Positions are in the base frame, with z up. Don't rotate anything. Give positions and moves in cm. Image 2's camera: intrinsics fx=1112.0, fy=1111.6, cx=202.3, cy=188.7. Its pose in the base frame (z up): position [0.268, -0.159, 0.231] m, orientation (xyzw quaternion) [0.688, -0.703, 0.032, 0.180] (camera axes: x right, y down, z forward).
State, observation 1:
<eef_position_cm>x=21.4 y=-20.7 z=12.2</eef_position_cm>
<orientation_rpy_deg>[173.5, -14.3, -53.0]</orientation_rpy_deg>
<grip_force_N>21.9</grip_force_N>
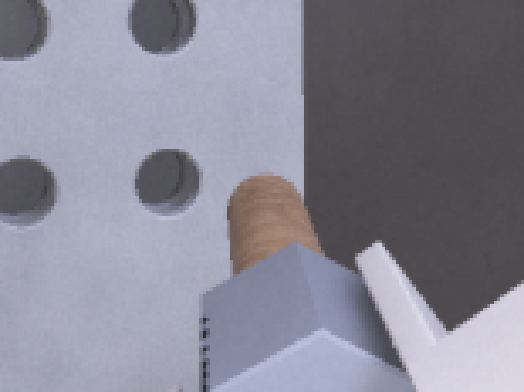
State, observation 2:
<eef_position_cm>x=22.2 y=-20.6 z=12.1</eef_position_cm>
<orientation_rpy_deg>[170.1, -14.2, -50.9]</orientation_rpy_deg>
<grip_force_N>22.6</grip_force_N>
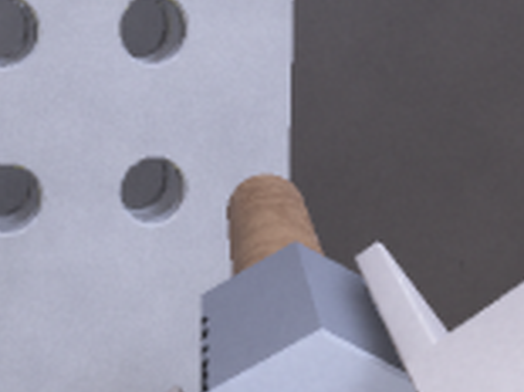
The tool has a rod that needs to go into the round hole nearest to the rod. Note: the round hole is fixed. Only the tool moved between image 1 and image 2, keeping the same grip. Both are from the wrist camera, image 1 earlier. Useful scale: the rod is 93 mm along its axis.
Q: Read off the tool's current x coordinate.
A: 22.2
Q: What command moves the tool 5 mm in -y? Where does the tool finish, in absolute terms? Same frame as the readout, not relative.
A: x=22.2 y=-21.1 z=12.1
